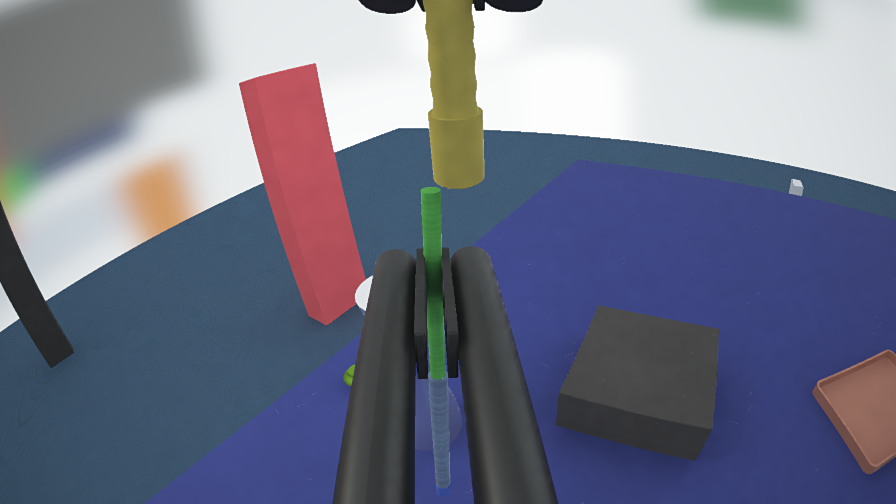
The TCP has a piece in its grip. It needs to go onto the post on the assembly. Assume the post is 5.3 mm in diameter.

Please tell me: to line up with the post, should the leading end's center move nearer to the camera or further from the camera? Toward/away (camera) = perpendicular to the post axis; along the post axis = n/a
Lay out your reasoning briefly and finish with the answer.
Leading end at (459, 177), post at (430, 190)
Gap along the axis ≈ 4.2 mm
Pushed straight on, it lands at (459, 192)
Its miss has a component of 3.0 px nearer to the camera
Scale that way ≈ 1.29 px/mm
Offset = 3.0 / 1.29 = 2.3 mm
Answer: further

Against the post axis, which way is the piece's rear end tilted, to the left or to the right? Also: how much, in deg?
3 deg left

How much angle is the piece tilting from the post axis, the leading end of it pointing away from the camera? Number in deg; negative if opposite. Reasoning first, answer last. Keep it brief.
If it were straight, the piece would be seen about 72° from end-on
It's seen about 63° from end-on
Its rear end leans 72 - 63 = 9° nearer to the camera, so its leading end points further from the camera
Answer: +9

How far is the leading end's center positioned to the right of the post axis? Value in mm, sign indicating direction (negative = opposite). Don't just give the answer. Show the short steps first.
Leading end at (459, 177), post at (430, 190)
Gap along the axis ≈ 4.2 mm
Pushed straight on, it lands at (459, 192)
Its miss has a component of 28.5 px to the right
Scale that way ≈ 3.8 px/mm
Offset = 28.5 / 3.8 = 7.5 mm
Answer: +7.5
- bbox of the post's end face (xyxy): [420, 186, 440, 193]
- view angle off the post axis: 70 deg
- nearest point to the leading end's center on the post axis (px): (430, 175)
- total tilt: 10 deg
